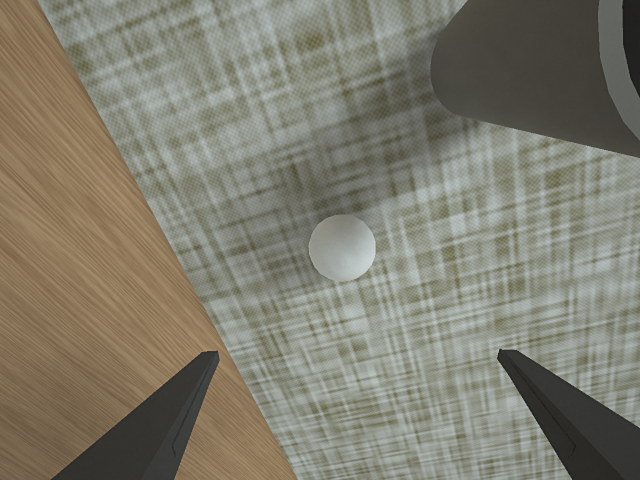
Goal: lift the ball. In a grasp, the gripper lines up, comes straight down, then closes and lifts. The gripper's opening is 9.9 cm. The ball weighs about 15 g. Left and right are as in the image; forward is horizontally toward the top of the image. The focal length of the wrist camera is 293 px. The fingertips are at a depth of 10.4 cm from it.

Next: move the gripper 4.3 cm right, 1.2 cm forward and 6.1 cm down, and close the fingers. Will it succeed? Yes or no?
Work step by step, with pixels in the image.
Open fingertips: [334, 254] and [522, 251]
Their height above the table: 2.4 cm
Way in: a finger hits the ball at [334, 261].
Answer: No

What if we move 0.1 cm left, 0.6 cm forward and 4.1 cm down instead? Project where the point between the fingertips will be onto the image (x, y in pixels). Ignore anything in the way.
[347, 280]

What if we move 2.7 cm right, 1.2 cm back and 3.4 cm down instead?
[404, 322]

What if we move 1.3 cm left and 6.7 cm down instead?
[322, 267]

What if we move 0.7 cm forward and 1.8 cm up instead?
[364, 380]

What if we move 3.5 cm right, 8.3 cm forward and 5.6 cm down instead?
[435, 104]

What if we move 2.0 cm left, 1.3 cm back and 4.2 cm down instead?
[307, 312]

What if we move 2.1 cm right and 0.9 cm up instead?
[422, 375]

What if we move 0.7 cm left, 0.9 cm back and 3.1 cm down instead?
[333, 319]
